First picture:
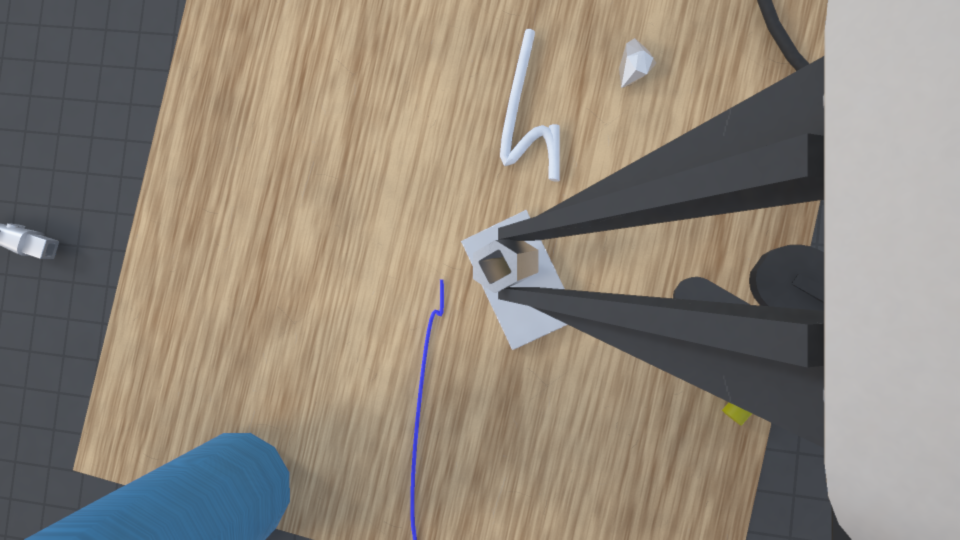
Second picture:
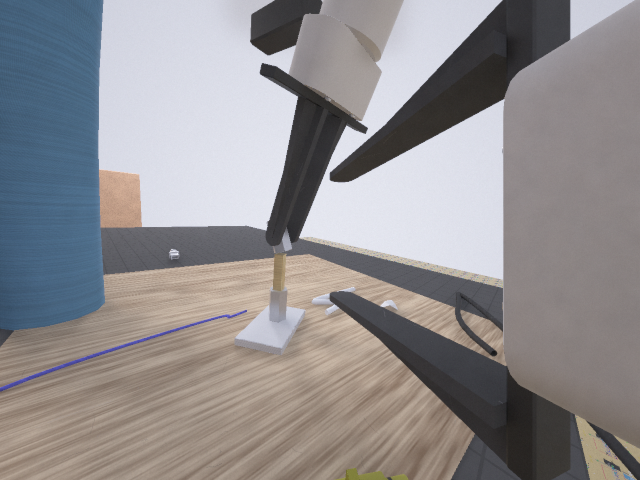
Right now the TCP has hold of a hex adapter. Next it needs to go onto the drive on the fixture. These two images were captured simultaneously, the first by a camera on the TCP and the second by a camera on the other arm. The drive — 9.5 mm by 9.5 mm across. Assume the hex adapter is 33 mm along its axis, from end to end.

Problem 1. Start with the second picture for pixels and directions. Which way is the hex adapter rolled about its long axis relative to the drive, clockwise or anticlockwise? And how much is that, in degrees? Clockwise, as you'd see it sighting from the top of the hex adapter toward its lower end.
anticlockwise, 3°
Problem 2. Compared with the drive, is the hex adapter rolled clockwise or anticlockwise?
anticlockwise
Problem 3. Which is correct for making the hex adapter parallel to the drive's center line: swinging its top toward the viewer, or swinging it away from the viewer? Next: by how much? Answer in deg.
toward, 8°
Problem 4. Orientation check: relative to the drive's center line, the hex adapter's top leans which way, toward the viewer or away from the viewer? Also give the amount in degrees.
away, 8°
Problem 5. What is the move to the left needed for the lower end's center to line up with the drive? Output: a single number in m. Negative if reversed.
0.0026
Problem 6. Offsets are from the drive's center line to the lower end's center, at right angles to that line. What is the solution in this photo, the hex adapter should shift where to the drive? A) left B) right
A
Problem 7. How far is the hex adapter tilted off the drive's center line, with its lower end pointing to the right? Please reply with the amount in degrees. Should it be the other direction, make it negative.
17
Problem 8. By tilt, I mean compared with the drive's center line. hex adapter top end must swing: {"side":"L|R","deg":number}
{"side":"R","deg":17}
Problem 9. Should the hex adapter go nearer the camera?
No
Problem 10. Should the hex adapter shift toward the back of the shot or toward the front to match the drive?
Toward the back
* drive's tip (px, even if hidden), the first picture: (513, 263)
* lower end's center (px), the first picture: (519, 260)
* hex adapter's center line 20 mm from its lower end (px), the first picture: (505, 264)
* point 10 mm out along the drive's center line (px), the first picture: (513, 262)
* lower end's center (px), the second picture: (283, 251)
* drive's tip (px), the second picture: (280, 253)
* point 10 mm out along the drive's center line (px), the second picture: (280, 244)
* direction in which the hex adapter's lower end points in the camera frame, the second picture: [0.24, 0.97, 0.06]
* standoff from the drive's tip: 0.0032 m
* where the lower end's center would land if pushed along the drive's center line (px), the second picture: (283, 254)
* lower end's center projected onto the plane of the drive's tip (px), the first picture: (519, 261)
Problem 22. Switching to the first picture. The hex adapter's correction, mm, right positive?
-2.5 mm
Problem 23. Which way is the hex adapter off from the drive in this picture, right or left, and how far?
Right, 2.5 mm
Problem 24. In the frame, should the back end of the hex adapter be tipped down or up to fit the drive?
up
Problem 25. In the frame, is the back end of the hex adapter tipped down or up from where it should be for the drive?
down
